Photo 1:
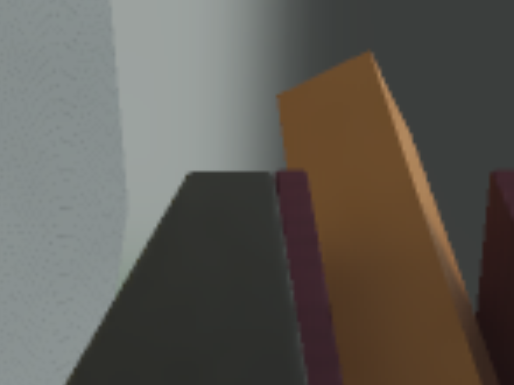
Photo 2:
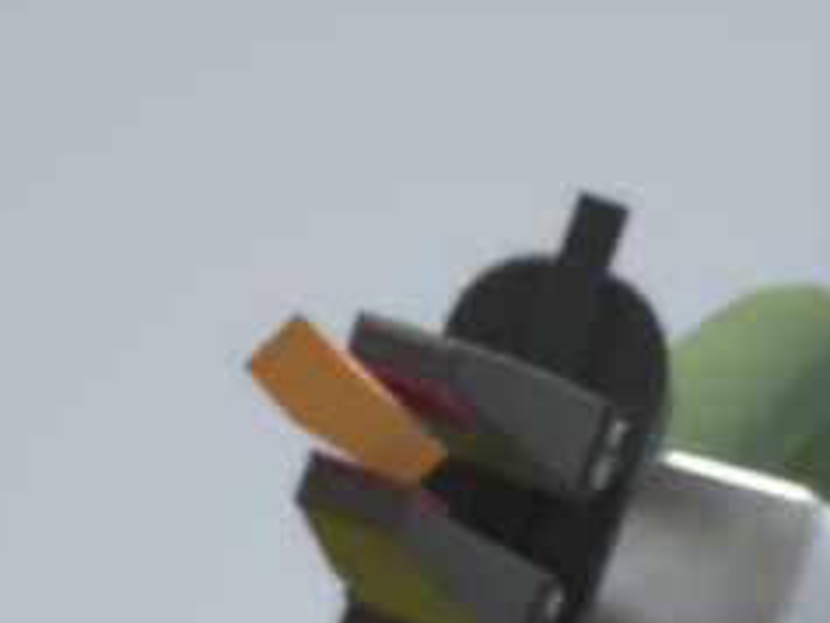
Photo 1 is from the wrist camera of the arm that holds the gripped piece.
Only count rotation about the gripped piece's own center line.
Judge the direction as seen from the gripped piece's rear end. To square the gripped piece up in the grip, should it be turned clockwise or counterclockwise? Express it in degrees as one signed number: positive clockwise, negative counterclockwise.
28
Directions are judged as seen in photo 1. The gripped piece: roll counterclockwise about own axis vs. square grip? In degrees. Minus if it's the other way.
28
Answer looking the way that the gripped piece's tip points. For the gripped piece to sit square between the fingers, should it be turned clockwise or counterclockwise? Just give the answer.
Clockwise
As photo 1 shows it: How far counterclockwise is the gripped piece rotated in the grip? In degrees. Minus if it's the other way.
28
